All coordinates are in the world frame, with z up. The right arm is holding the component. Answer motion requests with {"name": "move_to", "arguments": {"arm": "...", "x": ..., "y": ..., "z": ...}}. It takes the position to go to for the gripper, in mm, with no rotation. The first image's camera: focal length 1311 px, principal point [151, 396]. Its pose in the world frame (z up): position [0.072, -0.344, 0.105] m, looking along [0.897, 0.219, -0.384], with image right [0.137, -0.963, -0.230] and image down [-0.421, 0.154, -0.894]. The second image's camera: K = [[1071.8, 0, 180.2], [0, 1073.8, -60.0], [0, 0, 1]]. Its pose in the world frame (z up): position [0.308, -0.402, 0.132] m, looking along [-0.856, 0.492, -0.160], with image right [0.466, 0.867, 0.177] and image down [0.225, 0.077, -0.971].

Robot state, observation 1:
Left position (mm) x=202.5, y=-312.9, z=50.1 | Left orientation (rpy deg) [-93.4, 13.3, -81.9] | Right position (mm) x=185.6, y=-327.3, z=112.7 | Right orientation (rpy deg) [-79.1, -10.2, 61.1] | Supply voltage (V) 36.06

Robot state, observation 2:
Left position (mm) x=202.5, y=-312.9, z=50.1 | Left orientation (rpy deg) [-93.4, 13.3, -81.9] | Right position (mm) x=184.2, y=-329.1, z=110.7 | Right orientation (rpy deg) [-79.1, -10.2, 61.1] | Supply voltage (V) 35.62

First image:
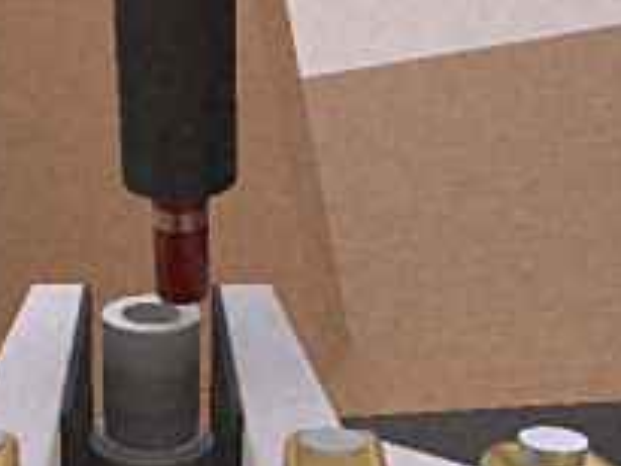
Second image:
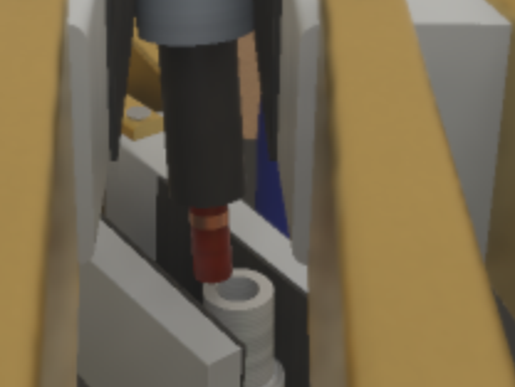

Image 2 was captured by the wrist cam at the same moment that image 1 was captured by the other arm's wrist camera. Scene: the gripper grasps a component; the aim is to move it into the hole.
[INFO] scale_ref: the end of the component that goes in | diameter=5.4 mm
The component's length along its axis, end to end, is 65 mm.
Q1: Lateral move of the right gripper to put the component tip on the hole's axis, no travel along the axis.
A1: {"name": "move_to", "arguments": {"arm": "right", "x": 185.3, "y": -325.9, "z": 111.5}}
